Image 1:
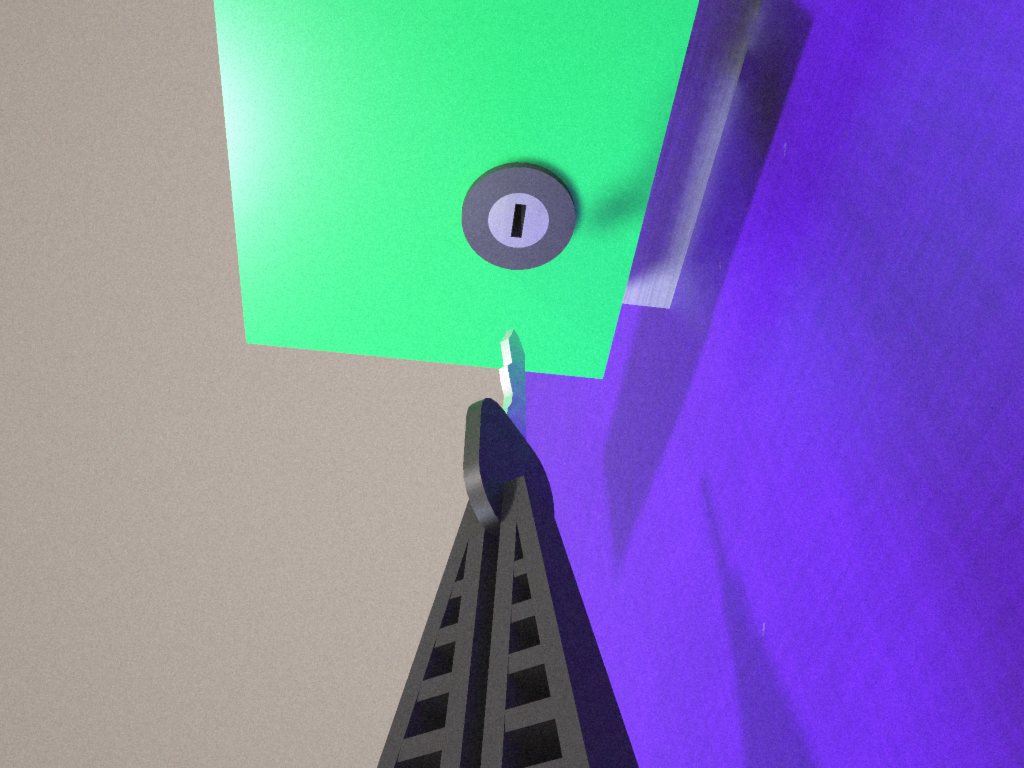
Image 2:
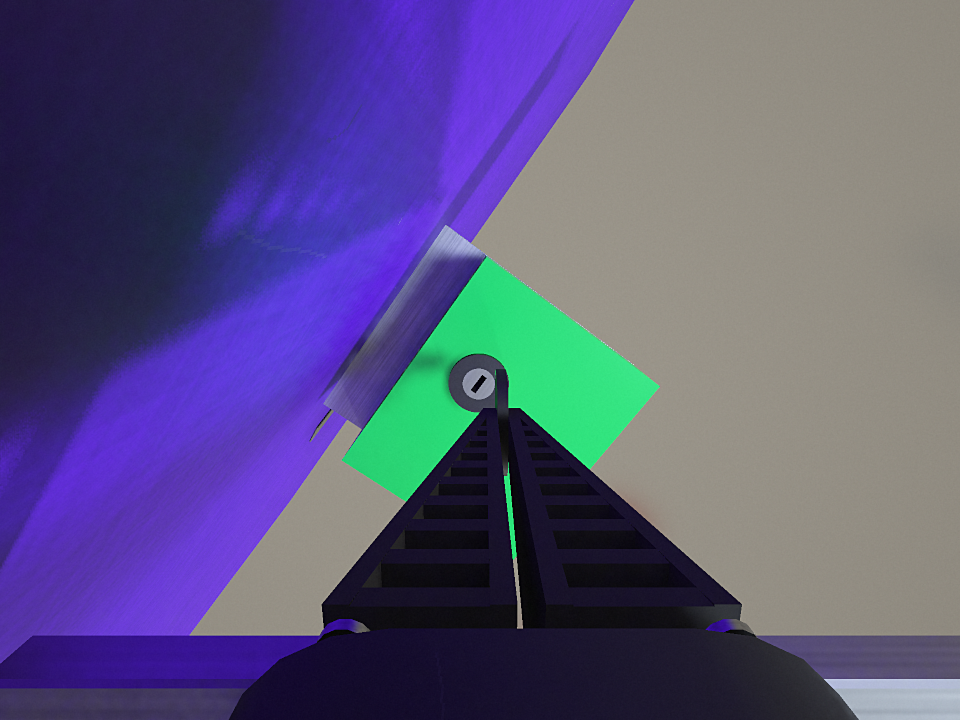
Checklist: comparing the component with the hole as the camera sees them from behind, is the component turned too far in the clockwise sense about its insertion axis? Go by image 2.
No
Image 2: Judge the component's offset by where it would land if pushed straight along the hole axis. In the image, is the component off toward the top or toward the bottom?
Top
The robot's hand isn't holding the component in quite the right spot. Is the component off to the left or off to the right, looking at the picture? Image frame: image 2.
It's off to the right.
